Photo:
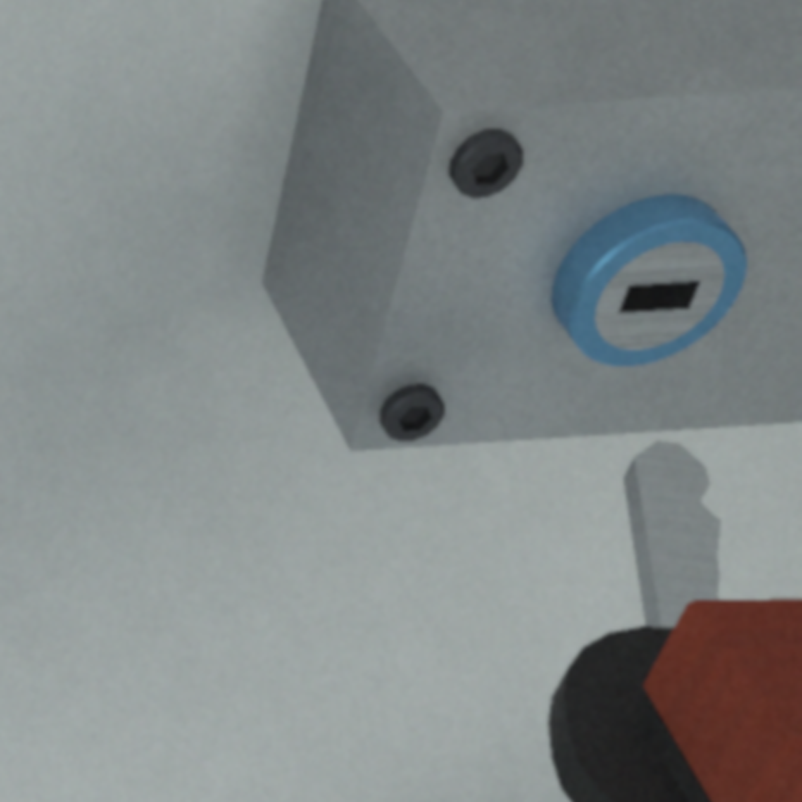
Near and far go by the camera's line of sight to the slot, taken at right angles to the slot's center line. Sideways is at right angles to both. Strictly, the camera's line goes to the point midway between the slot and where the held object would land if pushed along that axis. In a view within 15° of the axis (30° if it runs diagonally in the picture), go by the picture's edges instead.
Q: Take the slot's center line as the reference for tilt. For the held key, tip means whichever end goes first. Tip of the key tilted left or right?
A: Right
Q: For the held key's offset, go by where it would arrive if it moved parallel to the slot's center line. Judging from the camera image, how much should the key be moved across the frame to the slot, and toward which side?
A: 8.1 mm toward the right
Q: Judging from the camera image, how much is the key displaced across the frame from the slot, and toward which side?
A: 8.1 mm toward the left
